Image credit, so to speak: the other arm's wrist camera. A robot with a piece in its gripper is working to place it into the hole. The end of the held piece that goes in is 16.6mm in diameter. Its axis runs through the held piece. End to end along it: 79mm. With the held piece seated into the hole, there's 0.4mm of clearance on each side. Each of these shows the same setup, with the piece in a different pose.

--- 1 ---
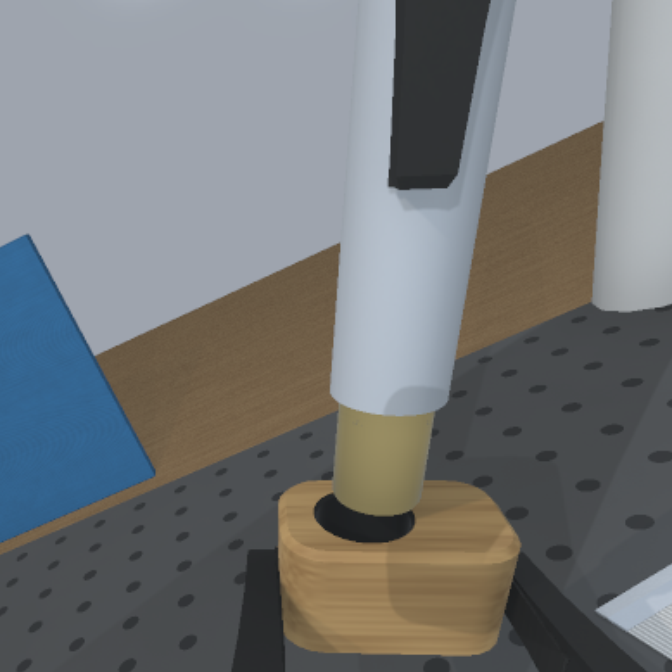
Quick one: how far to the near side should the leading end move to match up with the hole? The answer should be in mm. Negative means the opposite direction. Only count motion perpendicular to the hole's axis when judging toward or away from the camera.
+5
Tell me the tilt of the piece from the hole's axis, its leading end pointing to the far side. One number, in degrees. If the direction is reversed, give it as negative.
0

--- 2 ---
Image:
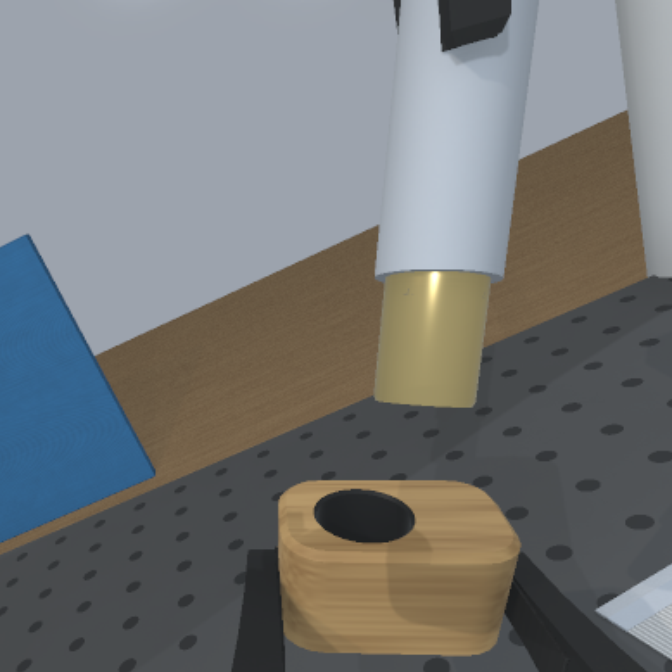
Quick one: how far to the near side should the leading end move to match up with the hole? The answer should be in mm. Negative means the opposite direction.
+3
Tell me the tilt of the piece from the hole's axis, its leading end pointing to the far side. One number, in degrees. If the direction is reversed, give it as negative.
-20

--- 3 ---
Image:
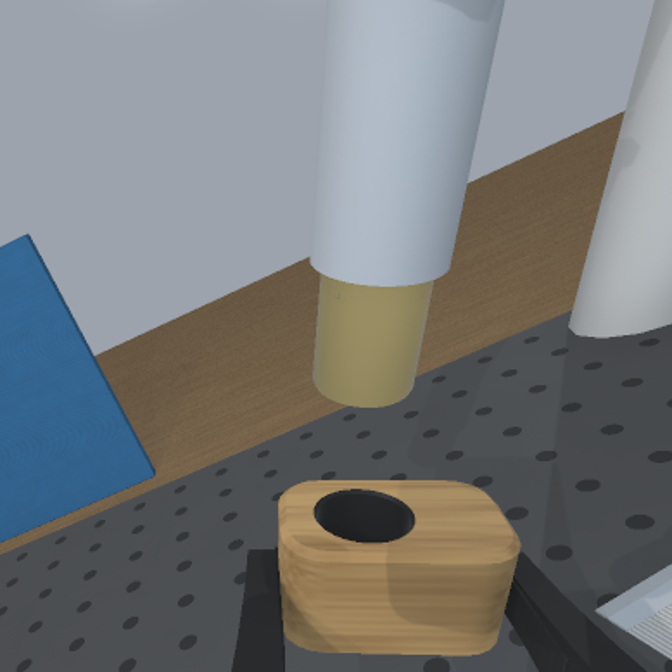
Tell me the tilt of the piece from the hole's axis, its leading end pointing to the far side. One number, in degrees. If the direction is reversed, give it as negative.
+9

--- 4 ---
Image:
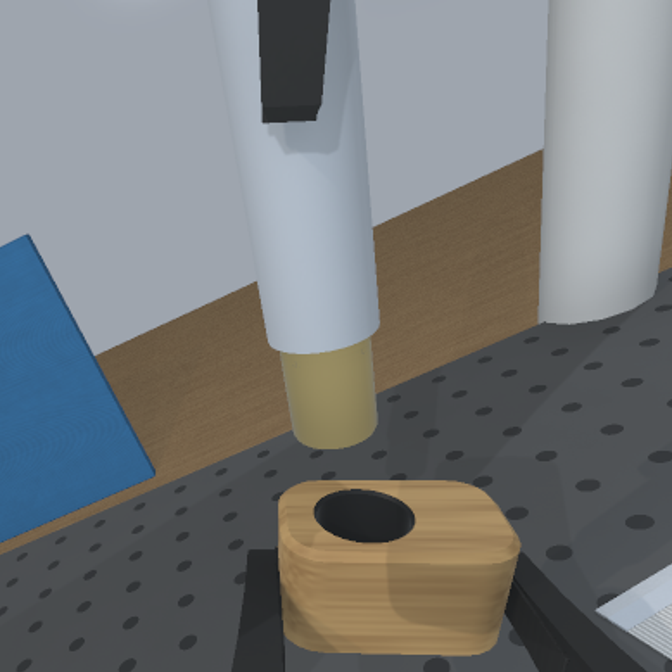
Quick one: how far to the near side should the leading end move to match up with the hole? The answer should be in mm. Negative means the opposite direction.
+12
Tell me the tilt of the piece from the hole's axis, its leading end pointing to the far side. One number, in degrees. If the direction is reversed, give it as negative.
+6

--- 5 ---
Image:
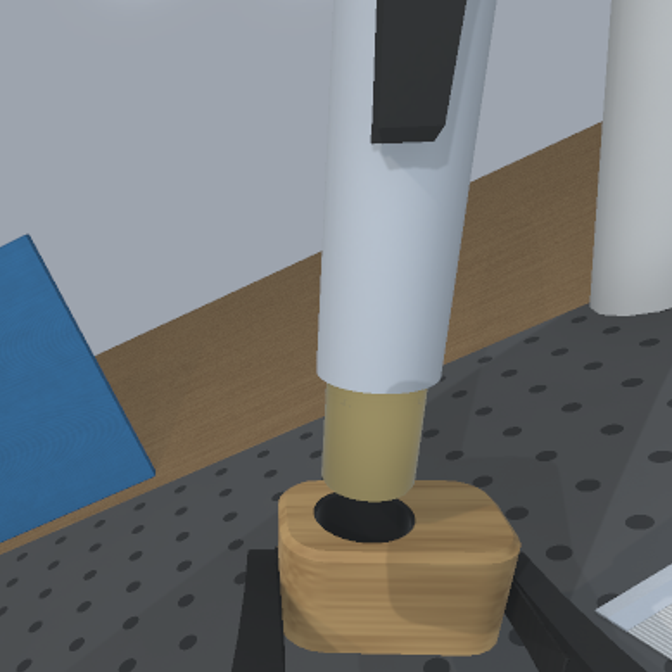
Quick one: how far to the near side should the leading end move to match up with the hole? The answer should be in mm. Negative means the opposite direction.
0
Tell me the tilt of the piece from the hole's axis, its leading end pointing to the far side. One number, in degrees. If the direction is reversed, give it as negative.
0

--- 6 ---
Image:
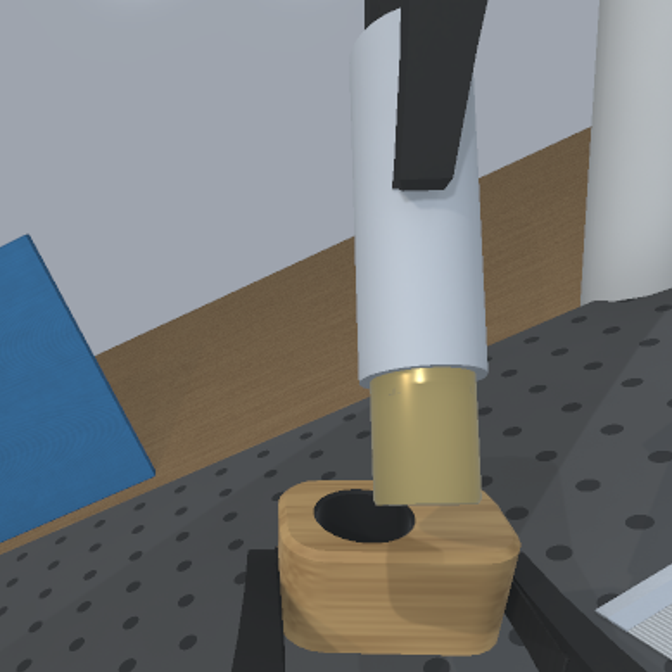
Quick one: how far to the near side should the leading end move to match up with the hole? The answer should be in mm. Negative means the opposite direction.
-10
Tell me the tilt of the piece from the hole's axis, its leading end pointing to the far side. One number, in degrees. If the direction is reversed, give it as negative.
-32

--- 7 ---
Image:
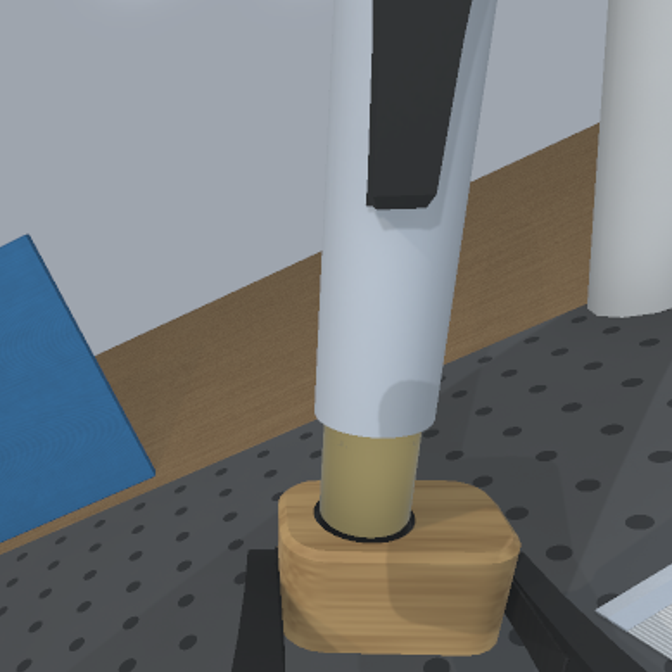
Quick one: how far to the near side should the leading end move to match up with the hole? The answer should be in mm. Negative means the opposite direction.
0
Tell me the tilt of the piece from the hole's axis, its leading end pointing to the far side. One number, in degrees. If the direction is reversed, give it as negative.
0

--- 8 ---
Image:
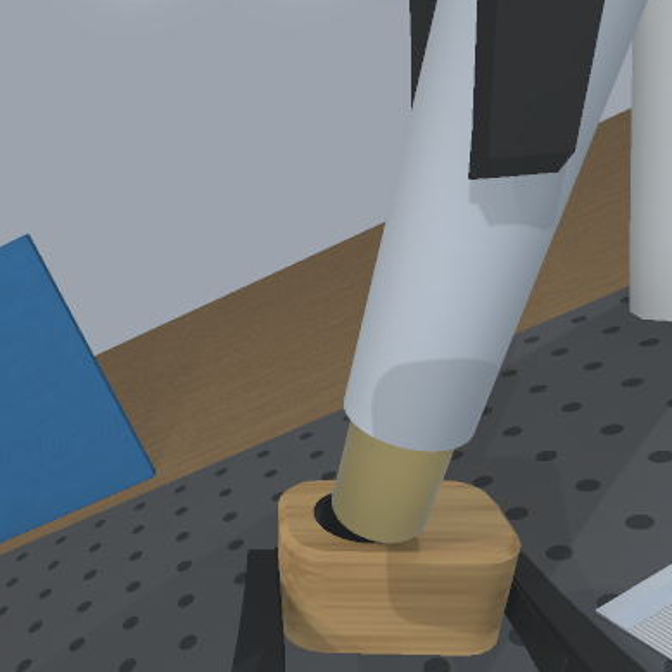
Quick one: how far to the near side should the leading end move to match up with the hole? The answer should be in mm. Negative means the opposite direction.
-5
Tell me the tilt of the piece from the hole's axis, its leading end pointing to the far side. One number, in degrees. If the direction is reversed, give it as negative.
+8
